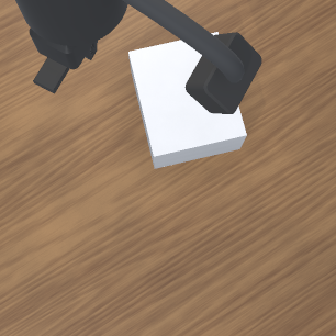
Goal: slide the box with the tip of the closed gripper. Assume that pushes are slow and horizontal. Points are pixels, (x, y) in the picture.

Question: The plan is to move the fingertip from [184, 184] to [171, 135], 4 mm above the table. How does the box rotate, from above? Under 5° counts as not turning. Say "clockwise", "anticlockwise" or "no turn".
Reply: clockwise
